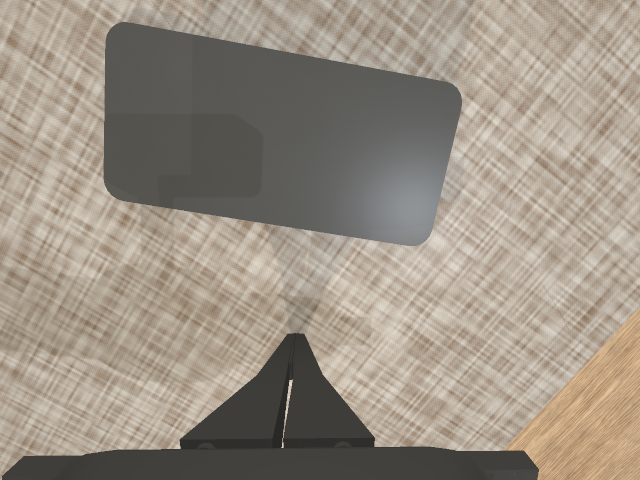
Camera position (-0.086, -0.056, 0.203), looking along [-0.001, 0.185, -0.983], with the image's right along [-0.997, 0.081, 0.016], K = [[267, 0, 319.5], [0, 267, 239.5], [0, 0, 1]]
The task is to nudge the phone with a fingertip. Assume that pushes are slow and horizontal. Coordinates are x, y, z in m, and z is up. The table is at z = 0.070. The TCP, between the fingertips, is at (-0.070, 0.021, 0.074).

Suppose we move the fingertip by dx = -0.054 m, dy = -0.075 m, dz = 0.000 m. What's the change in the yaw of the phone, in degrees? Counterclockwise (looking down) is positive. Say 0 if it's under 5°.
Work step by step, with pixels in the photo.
The push goes from (296, 340) to (393, 187).
In the photo, it goes mostly up.
The center of mass is at (281, 145).
The push's line passes right of the center of mass.
Pushing up, right of the center of mass, turns it counterclockwise.
Answer: 19

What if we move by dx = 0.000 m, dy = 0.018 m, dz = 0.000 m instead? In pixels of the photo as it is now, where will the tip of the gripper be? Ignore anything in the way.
(299, 371)

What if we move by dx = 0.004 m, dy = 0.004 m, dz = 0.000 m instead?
(290, 347)

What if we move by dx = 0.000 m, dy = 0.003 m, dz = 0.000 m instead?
(297, 345)

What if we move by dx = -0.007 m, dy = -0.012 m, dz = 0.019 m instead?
(305, 336)

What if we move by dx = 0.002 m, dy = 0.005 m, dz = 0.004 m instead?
(293, 352)
